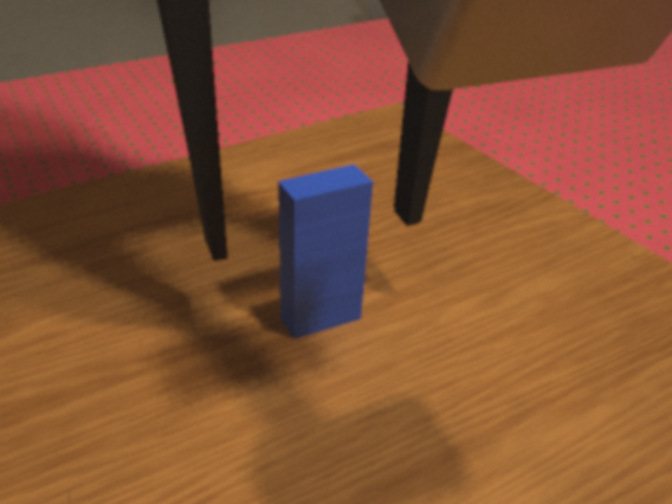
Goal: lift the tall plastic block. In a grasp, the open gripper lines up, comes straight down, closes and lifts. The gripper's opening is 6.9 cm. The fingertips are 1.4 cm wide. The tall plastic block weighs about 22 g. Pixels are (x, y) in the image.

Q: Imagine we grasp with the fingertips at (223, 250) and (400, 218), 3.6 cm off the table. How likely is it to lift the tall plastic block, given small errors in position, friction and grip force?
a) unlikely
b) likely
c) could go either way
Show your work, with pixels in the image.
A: Way in: clear.
The fingers overlap it by 2.5 cm from their tips.
Width at the pads: 2.9 cm
Once gripped, the pads press on it head-on.
Weight: about 22 g
Center of mass: (322, 255), 0.5 cm horizontally from the middle of where it's gripped
The pads can hold that.
Answer: b
